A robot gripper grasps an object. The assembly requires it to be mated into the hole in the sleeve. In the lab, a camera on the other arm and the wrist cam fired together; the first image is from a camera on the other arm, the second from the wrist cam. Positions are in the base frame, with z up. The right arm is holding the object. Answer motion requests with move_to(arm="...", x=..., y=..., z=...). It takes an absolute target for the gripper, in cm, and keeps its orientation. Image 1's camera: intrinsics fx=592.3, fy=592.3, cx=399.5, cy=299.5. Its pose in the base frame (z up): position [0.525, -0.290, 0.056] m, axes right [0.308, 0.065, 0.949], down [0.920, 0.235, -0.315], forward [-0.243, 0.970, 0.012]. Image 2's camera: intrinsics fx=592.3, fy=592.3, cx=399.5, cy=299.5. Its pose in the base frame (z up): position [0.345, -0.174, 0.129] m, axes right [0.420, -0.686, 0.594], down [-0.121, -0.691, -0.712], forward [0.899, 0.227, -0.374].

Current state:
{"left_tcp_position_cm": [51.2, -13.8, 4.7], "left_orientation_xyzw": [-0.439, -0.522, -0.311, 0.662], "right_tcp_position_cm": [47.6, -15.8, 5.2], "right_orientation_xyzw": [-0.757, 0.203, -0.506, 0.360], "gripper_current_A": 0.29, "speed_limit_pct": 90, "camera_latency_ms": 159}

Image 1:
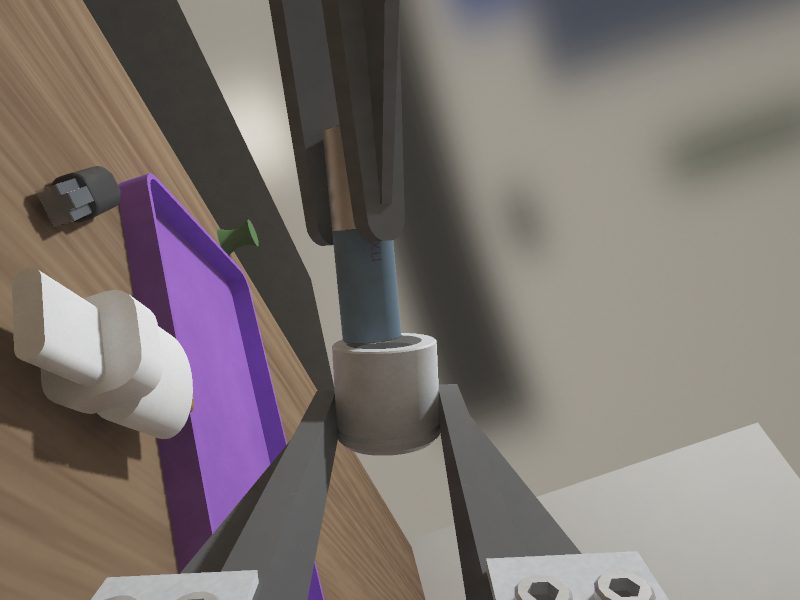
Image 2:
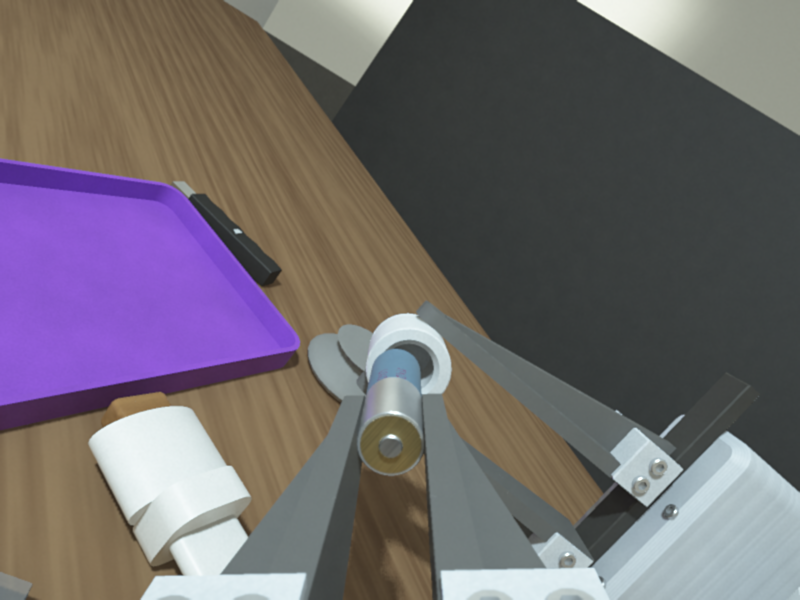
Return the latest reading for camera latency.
159 ms
